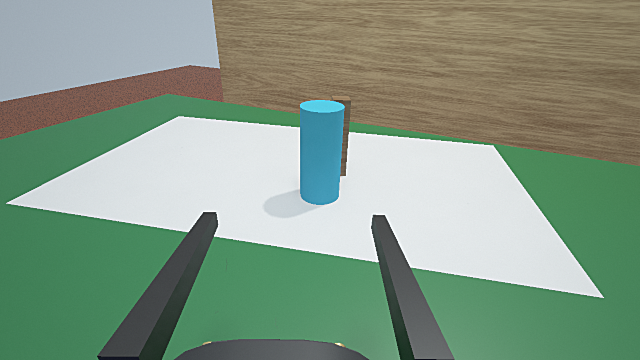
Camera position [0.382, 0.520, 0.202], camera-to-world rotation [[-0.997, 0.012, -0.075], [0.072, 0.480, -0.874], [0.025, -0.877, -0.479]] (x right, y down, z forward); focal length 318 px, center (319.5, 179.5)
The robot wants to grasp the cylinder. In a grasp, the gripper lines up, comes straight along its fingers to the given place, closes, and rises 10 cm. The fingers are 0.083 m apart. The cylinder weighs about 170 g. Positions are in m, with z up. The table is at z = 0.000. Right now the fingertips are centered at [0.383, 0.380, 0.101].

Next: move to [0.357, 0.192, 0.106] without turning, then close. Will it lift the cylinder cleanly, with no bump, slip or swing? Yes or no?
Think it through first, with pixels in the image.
Open fingertips: [280, 109] and [358, 111]
Their height above the table: 0.106 m
Way in: clear.
The fingers overlap it by 0.019 m from their tips.
Width at the pads: 0.045 m
Once gripped, the pads press on it about 15° from head-on.
Weight: about 170 g
Center of mass: [320, 153]
The pads can hold that.
Answer: Yes

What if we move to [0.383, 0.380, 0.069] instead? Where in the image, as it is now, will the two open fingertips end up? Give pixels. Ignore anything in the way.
[224, 263] and [366, 265]

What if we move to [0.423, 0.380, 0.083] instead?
[148, 246] and [298, 248]

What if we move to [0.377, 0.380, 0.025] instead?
[242, 314] and [369, 315]

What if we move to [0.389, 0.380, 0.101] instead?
[206, 218] and [361, 220]
